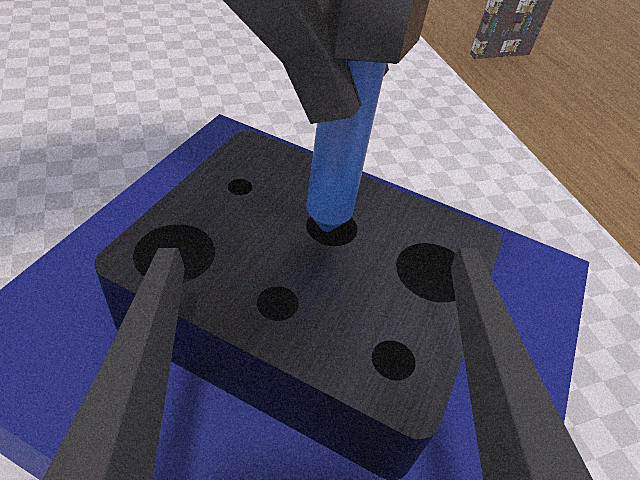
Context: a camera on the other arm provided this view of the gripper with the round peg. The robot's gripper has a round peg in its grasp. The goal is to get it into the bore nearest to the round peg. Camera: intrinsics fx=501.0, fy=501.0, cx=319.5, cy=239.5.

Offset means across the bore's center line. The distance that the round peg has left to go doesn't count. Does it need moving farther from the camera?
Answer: Yes.

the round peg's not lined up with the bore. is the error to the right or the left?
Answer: to the left

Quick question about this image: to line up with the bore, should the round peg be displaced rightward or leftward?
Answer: It should be displaced rightward.

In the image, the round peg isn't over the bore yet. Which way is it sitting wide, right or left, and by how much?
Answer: Left, 1.9 mm
